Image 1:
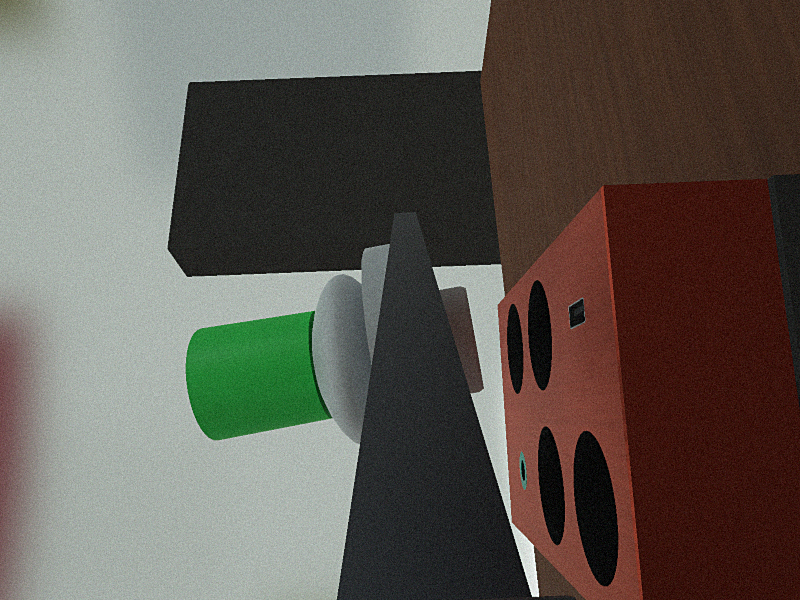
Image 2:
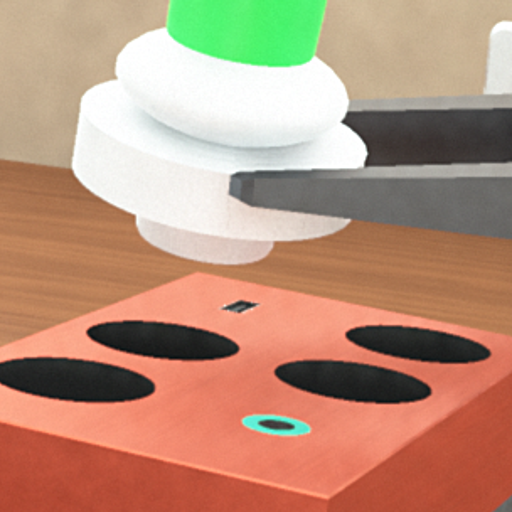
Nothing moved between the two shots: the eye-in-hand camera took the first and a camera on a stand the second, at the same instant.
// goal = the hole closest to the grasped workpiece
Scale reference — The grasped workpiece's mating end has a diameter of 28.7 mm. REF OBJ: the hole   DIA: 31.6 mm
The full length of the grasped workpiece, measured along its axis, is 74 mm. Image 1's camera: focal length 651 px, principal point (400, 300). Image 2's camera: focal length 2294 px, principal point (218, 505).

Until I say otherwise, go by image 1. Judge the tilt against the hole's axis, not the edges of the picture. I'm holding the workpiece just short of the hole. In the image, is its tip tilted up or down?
Up
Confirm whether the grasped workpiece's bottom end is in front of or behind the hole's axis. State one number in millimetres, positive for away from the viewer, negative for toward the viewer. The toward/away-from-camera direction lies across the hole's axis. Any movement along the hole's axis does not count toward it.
-12
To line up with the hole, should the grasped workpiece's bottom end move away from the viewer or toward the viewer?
away
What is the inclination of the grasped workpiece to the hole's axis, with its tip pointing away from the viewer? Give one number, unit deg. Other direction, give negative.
-6
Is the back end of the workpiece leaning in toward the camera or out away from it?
away
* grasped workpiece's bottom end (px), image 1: (474, 337)
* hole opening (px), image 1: (538, 335)
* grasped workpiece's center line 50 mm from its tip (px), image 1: (294, 369)
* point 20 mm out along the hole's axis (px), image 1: (469, 337)
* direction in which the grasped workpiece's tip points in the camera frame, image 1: [0.98, -0.18, -0.10]
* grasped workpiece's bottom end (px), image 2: (203, 237)
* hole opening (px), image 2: (163, 340)
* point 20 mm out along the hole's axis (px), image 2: (173, 243)
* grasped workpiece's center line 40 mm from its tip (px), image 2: (238, 50)
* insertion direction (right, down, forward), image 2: [-0.11, 0.95, 0.31]
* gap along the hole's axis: 20 mm
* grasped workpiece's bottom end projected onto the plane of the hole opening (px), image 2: (193, 331)
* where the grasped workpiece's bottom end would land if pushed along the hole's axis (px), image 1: (548, 335)
